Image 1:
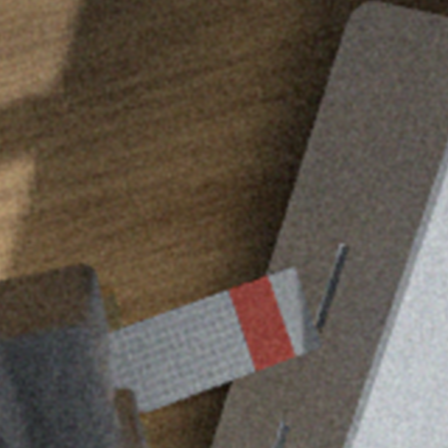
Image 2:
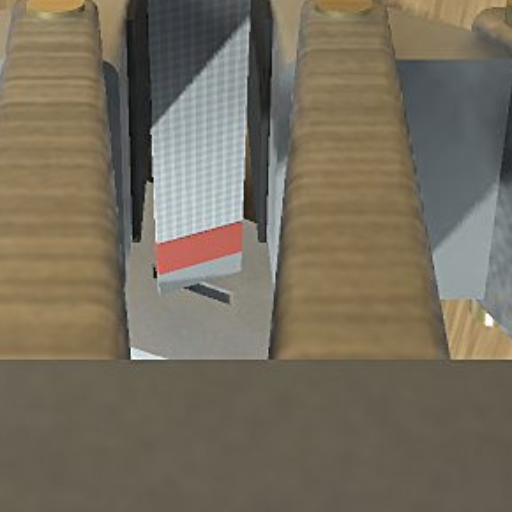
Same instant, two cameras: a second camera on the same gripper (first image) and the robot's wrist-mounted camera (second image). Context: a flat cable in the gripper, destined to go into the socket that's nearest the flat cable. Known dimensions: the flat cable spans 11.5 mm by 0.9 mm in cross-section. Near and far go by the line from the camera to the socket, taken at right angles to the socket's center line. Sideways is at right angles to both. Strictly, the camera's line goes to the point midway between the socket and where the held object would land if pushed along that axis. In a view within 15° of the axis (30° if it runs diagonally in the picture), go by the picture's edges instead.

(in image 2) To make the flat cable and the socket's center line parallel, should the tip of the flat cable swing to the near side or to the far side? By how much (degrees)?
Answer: near side, 17°
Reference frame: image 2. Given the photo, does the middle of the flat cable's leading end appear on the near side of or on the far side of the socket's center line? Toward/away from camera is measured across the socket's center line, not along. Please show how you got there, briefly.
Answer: Image 2: tip at (199, 280), socket at (193, 285)
Image 1: tip at (306, 306), socket at (330, 288)
Let g be the gap along the axis, d the offset away from image 2's camera, and s the offset to the right in image 2
s ≈ 0.1 mm
In image 2 it looks 1.0 mm out along the axis: 0.73 g + 0.68 d = 1.0
In image 1 it looks 3.0 mm across the axis (down is positive): -0.72 d - 0.69 s = 3.0
Solving: g = 5.3 mm, d = -4.3 mm
Answer: near side
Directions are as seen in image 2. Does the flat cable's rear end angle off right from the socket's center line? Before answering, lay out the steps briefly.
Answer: Tip at (199, 280)
30 mm back along its center line: (199, 114)
If it were straight, that would be at (325, 136)
The difference has a component of 106.6 px left
At about 8.67 px/mm, that's 106.6 / 8.67 = 12.3 mm
Its rear end leans asin(12.3 / 30) = 24° that way, so its tip points right
Answer: no
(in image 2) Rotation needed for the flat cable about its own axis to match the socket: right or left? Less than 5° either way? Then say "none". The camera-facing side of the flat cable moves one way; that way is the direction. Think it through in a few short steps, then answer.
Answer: Across its tip, its midline runs from (158, 292) to (239, 268)
Matched to the socket, that would run from (156, 280) to (242, 280)
So it's rolled about 20° right
Answer: left
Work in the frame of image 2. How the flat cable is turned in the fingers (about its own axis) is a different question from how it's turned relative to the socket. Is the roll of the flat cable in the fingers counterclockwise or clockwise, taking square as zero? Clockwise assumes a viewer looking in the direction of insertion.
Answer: counterclockwise
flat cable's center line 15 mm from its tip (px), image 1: (207, 342)
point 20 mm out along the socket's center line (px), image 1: (205, 265)
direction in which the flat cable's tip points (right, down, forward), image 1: [0.94, -0.31, 0.16]
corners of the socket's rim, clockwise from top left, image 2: (154, 266), (231, 293), (231, 303), (154, 276)
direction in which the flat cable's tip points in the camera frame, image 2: [0.00, 0.76, 0.64]
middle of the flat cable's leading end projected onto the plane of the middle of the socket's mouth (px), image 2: (179, 302)
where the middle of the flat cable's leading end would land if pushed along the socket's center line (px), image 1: (340, 312)
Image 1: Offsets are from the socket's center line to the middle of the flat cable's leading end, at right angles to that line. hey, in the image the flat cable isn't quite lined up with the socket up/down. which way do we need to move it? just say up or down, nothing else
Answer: up
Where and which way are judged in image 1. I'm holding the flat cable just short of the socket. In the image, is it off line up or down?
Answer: down
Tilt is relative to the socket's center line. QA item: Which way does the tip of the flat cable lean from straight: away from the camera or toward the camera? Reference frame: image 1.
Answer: The tip leans 8° toward the camera.
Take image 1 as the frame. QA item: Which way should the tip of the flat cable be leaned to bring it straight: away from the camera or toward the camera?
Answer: The tip should be leaned 8° away from the camera.
